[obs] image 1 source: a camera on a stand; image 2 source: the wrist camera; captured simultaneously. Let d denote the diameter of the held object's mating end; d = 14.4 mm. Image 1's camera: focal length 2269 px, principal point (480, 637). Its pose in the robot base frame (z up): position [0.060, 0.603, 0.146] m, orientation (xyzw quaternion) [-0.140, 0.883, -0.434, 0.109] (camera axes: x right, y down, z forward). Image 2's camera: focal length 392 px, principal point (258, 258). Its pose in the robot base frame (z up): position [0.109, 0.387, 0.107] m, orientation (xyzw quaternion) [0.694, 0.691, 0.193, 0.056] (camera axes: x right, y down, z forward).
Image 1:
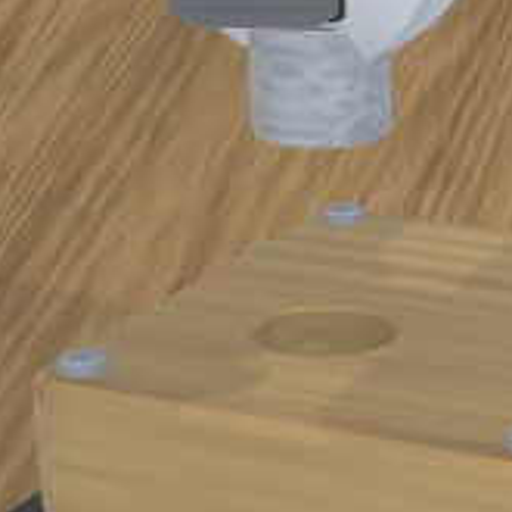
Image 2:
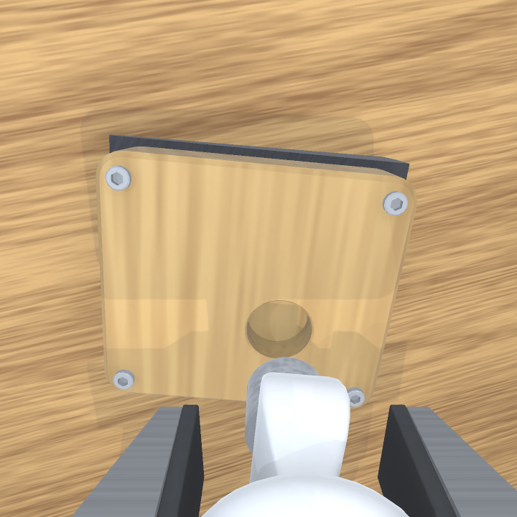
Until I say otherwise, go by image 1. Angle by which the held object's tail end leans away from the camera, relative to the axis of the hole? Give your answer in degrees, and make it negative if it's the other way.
0
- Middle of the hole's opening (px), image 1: (324, 330)
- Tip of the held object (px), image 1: (321, 130)
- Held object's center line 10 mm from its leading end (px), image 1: (318, 32)
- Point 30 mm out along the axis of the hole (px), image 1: (317, 48)
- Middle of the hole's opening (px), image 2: (279, 331)
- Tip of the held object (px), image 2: (284, 388)
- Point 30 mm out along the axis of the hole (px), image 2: (288, 421)
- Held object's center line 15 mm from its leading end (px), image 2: (290, 451)
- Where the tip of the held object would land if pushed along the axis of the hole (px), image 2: (279, 330)
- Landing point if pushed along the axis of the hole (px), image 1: (326, 330)
